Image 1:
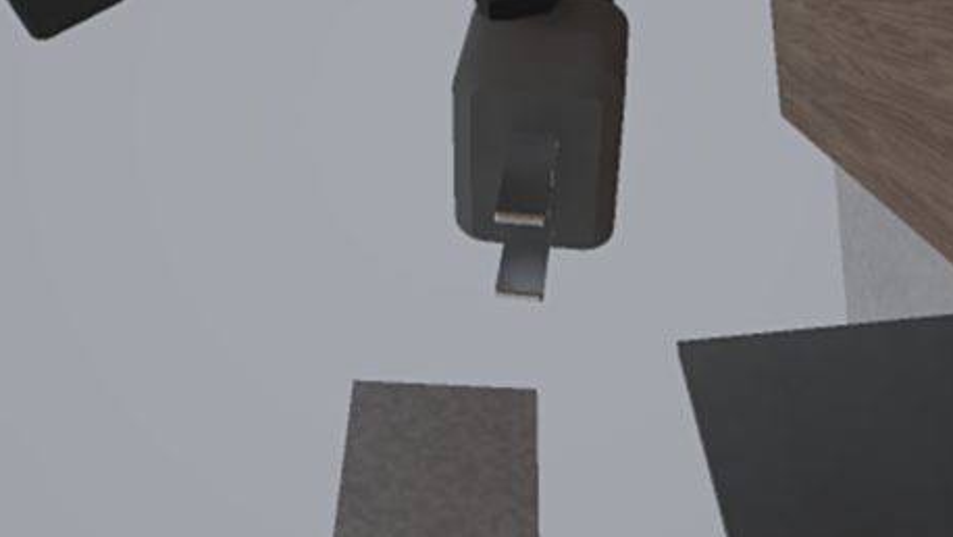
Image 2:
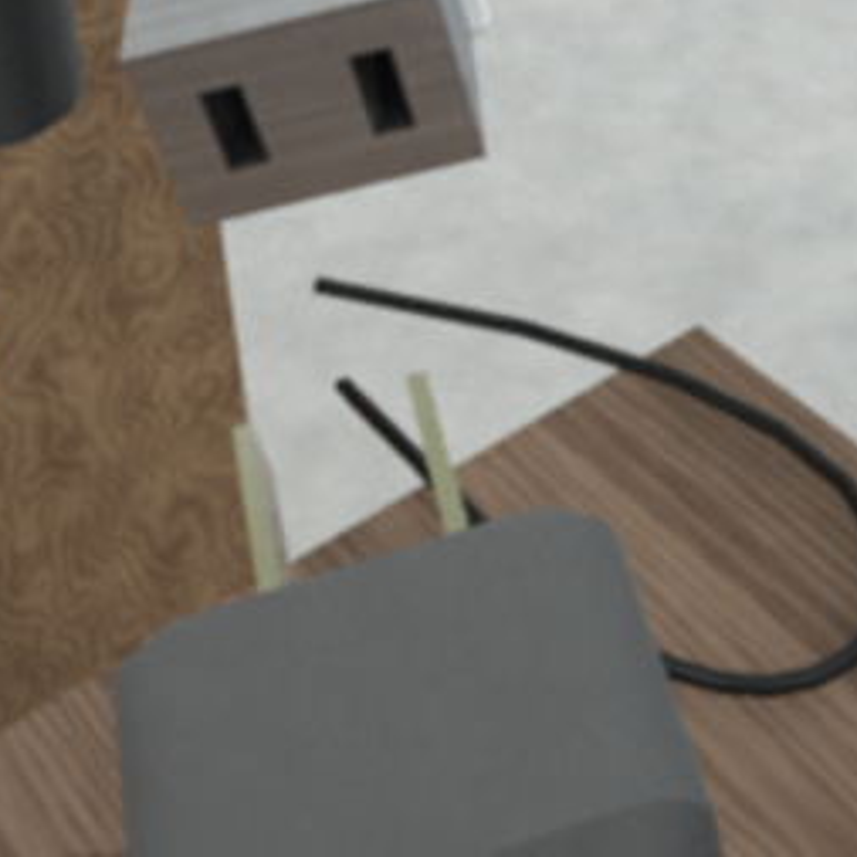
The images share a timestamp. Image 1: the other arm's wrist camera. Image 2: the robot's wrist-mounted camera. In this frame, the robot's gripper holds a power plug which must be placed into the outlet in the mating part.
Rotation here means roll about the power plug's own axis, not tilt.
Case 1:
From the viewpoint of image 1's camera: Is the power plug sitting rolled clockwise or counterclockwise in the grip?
Clockwise
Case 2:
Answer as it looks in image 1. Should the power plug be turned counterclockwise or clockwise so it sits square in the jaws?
Counterclockwise
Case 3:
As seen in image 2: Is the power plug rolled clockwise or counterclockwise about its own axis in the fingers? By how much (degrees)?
Counterclockwise, 11°
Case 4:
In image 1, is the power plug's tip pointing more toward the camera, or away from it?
Toward
